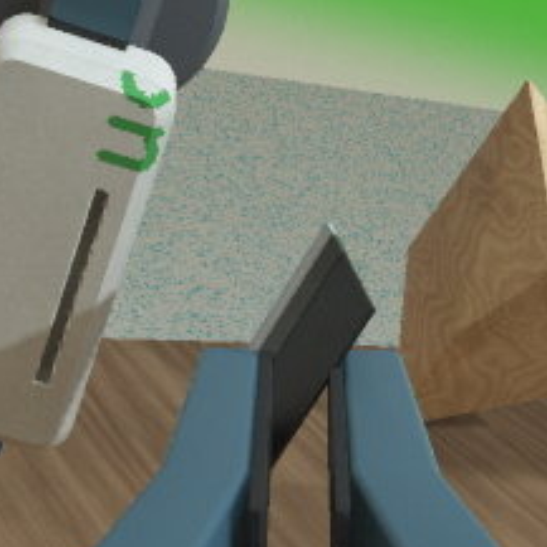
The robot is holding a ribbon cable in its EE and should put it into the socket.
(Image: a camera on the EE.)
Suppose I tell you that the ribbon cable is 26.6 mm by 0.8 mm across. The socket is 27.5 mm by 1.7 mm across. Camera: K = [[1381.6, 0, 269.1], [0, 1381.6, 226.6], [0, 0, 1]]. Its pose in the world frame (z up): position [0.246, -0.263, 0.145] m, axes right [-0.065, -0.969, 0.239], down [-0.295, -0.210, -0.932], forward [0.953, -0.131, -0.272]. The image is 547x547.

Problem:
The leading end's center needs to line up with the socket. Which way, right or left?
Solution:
Left
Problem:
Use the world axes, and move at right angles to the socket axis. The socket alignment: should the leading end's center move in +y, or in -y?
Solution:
+y
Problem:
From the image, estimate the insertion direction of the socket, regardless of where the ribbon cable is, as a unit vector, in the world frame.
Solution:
[1.00, 0.00, 0.05]
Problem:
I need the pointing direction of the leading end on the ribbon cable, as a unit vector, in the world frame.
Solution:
[1.00, 0.09, 0.04]
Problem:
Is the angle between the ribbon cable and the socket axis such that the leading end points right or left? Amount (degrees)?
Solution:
Left, 5.2°
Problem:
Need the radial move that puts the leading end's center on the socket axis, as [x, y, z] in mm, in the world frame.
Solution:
[0.3, 24.7, -5.3]
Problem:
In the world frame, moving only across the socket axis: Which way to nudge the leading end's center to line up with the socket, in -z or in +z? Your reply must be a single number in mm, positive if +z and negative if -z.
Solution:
-5.3
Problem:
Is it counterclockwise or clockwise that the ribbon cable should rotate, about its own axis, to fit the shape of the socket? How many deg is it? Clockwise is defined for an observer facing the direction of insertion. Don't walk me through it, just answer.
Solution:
Counterclockwise, 11.9°
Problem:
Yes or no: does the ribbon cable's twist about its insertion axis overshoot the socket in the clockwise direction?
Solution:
Yes
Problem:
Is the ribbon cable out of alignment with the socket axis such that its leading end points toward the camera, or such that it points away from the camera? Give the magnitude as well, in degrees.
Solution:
Toward, 0.5°
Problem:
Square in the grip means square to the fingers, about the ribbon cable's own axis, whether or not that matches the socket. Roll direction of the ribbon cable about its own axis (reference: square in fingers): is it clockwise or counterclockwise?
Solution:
Clockwise
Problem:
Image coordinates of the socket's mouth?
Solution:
(70, 289)
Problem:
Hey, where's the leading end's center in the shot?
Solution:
(272, 311)
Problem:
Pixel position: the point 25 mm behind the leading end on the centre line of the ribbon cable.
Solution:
(306, 407)
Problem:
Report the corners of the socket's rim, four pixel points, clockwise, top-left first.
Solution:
(95, 189), (109, 193), (47, 384), (34, 381)
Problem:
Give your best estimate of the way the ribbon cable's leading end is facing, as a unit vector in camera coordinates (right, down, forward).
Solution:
[-0.14, -0.35, 0.93]
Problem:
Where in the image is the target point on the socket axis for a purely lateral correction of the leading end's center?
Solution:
(66, 310)
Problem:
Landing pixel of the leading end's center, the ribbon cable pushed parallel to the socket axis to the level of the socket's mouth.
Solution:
(270, 291)
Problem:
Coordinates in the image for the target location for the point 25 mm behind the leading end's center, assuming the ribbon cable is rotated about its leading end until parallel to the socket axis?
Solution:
(285, 406)
